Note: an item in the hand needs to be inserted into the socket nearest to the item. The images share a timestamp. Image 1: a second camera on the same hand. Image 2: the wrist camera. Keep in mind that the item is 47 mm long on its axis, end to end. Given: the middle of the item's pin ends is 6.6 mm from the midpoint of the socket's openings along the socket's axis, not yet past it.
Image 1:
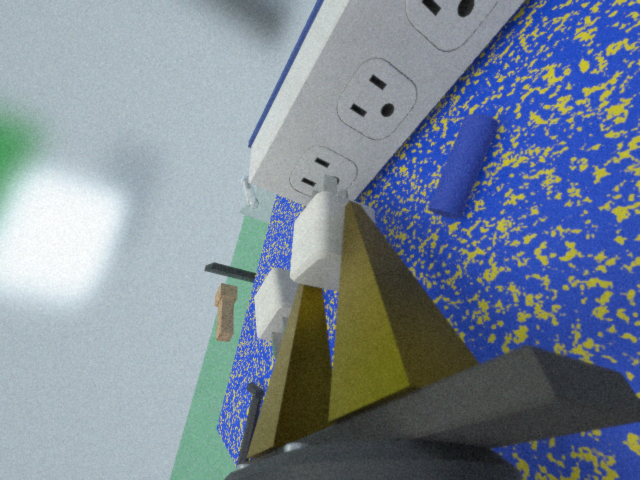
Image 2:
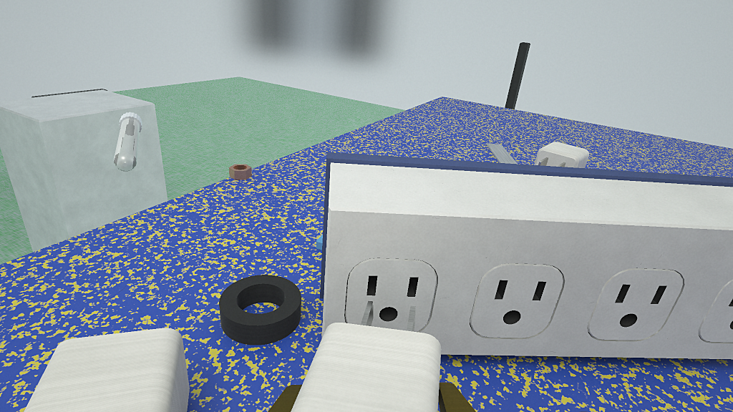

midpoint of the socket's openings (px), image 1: (324, 176)
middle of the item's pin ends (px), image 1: (333, 187)
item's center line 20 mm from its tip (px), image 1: (333, 221)
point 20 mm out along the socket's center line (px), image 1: (329, 202)
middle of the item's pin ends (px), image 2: (391, 324)
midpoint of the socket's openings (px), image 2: (390, 299)
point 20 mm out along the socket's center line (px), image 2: (399, 346)
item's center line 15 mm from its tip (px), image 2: (383, 361)
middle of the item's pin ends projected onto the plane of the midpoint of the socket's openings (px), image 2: (389, 310)
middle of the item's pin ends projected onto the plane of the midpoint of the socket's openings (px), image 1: (331, 180)

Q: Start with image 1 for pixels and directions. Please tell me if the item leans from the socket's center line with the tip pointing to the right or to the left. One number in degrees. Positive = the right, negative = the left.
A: 10

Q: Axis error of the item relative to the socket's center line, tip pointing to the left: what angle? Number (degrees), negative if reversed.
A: -10

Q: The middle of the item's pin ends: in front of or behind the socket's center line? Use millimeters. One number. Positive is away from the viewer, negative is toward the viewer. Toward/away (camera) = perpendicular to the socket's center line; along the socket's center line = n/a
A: 3.0

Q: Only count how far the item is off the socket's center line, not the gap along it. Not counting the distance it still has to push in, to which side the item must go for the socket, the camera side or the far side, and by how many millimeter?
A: To the camera side, 3.0 mm.

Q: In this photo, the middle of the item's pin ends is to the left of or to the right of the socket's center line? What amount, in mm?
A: 3.1 mm right

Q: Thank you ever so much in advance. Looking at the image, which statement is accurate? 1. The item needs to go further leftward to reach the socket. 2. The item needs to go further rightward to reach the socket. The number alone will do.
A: 1

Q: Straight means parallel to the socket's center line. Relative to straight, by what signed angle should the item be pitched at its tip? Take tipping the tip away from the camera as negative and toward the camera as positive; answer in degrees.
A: -11°

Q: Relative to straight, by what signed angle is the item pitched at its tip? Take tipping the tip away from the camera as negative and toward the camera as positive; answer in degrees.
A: +11°

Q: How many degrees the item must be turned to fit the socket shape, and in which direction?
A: 6° clockwise

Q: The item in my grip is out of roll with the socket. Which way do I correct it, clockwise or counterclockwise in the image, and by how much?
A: Clockwise, by 6°.
